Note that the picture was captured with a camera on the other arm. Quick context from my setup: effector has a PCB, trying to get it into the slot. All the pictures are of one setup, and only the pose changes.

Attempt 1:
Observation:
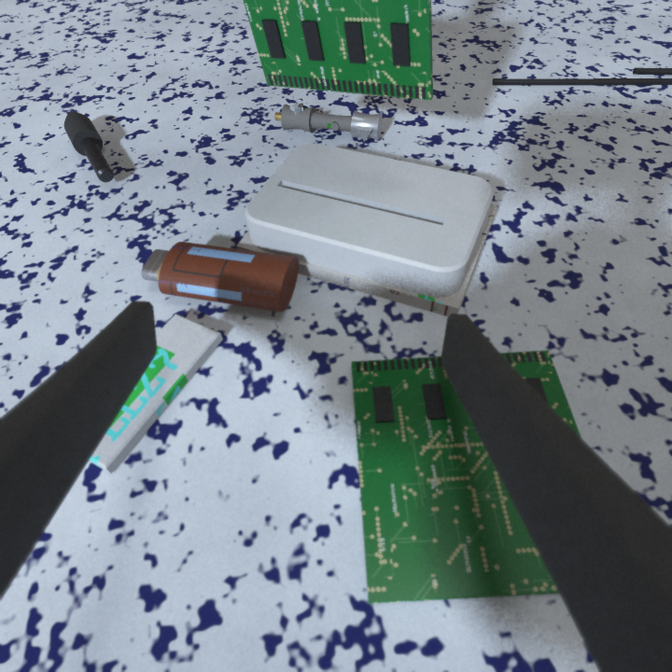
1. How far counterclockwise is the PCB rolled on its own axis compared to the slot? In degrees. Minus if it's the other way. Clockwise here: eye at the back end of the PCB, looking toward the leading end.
-4

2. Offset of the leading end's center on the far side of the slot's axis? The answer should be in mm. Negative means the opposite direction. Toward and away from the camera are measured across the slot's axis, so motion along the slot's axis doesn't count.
18

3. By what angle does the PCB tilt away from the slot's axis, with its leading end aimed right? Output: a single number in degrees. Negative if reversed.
8
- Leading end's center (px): (344, 91)
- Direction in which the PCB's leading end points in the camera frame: [0.17, 0.58, 0.79]

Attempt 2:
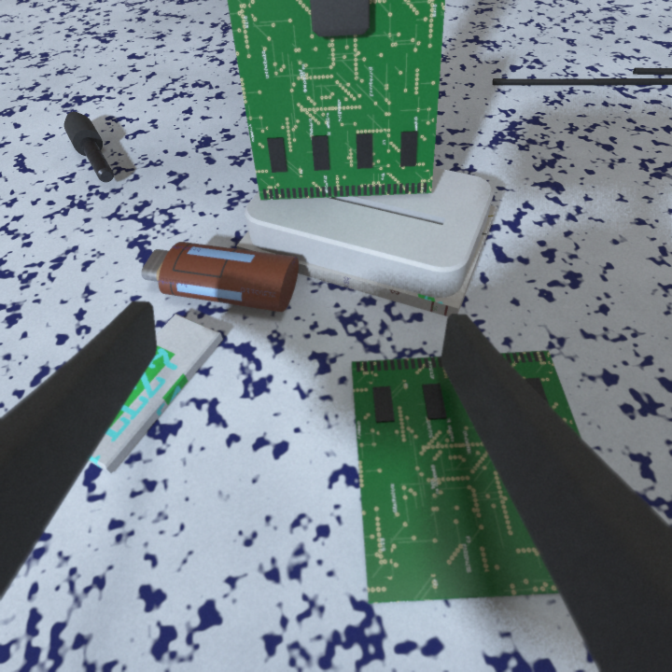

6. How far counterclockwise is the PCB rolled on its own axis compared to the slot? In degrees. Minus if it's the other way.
23

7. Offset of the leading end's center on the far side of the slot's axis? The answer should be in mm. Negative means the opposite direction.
2

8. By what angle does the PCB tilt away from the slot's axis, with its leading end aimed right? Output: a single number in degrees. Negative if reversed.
1
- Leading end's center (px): (345, 196)
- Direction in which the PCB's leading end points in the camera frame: [0.06, 0.76, 0.65]

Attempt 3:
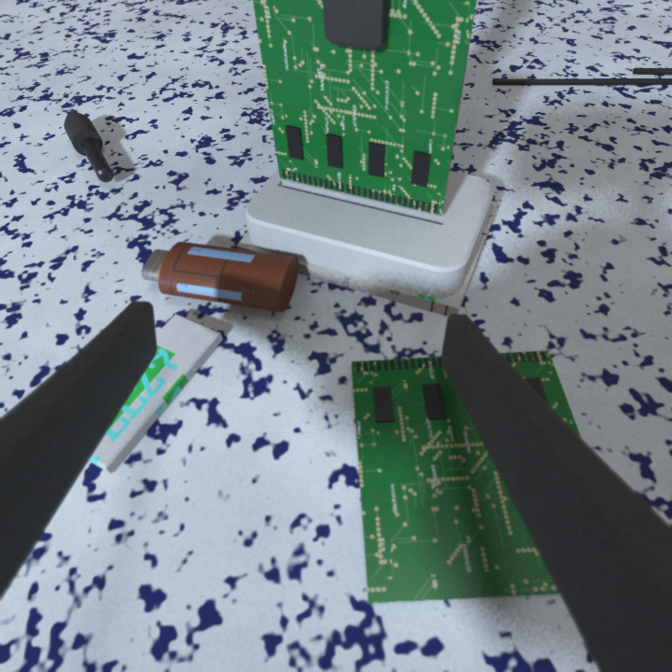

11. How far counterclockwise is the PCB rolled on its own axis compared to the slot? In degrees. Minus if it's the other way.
0

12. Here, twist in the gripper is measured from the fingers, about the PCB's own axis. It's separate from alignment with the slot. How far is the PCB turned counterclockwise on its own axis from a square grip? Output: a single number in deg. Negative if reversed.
0

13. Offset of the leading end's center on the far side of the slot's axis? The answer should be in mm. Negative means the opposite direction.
0

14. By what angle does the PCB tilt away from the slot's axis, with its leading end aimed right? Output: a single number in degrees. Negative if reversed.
0
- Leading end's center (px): (357, 194)
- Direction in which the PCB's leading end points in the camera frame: [0.04, 0.61, 0.79]
